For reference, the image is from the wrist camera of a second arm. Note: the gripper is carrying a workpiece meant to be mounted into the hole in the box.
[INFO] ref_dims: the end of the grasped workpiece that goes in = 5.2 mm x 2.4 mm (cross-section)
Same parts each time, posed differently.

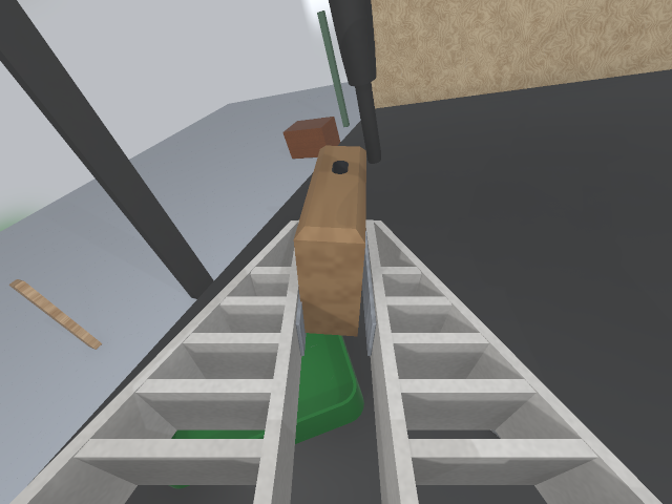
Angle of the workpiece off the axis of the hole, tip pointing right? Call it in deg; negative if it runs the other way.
13

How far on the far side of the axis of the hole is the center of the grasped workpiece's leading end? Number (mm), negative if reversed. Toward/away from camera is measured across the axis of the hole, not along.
-2.0

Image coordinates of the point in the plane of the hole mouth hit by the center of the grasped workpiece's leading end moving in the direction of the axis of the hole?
[373, 173]

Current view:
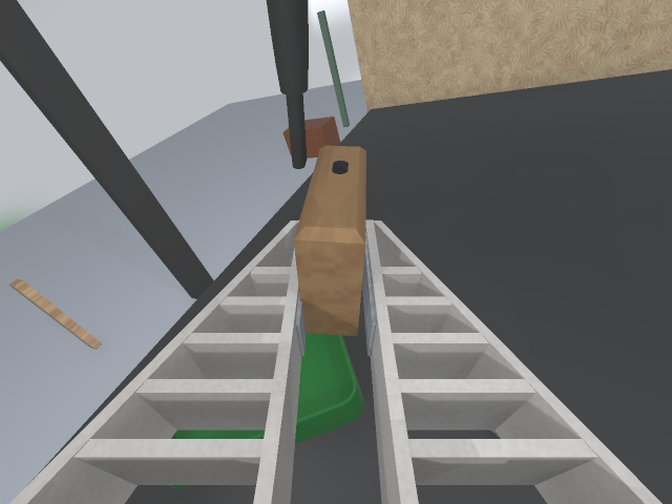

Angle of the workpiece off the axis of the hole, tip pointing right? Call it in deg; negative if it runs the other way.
0

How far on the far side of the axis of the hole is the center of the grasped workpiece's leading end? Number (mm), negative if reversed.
0.6

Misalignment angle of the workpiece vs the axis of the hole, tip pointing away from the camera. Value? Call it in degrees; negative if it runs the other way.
0

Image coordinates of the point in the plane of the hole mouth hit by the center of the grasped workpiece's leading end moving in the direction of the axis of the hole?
[300, 166]

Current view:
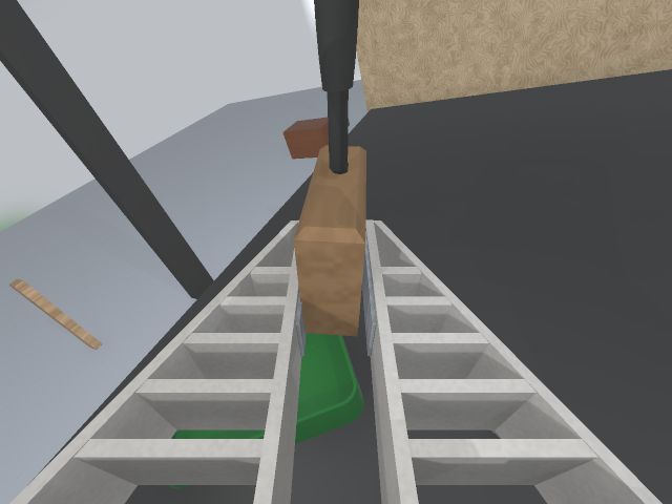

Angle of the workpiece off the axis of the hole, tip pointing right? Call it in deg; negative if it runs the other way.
1

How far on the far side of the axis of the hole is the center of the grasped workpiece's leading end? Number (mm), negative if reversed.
-2.9

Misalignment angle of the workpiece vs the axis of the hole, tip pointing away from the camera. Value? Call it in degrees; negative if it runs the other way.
-2

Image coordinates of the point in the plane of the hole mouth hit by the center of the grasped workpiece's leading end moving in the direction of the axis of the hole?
[338, 174]
